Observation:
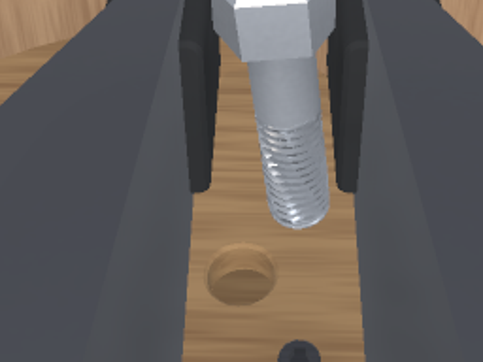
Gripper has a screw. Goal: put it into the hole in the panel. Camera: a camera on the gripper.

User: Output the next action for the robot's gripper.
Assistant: Tilt the screw's tail end 4 degrees right and 3 degrees farther from the camera, pivoting on its tip. Move the screw 8.0 mm left and 1.4 mm closer to the camera. Then guide it straight in.
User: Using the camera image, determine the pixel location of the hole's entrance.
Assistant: (240, 273)
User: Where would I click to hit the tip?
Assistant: (299, 204)
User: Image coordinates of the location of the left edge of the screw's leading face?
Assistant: (269, 207)
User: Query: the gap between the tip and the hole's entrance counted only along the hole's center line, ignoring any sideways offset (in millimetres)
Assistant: 10.4
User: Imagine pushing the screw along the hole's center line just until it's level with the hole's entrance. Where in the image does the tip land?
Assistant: (300, 260)
